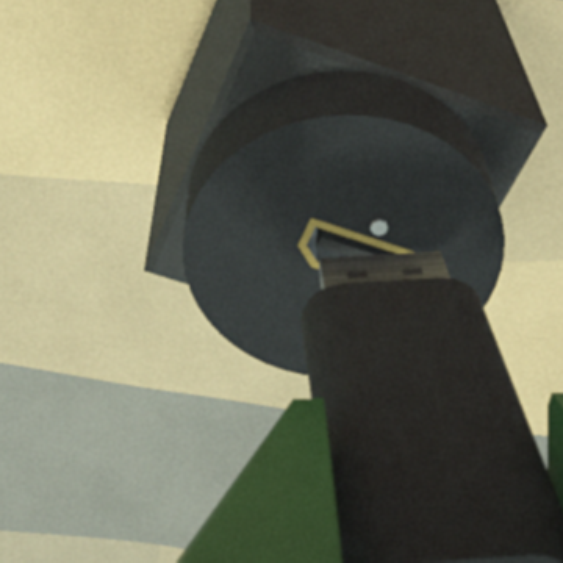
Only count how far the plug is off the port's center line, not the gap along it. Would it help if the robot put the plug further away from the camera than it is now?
Yes
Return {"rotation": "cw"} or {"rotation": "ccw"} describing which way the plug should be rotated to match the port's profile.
{"rotation": "cw"}
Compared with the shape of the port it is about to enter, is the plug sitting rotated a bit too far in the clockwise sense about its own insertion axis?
No
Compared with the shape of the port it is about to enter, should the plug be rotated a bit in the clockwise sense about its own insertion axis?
Yes
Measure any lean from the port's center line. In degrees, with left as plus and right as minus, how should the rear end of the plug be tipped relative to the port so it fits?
+3.8°
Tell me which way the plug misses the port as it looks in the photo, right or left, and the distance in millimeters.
Right, 1.9 millimeters
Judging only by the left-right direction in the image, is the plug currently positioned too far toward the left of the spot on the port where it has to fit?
No
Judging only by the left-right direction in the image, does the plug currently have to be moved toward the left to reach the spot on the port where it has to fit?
Yes
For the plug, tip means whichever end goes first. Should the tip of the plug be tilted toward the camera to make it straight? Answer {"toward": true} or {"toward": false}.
{"toward": true}
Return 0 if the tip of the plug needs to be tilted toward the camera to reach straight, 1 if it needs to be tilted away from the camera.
0
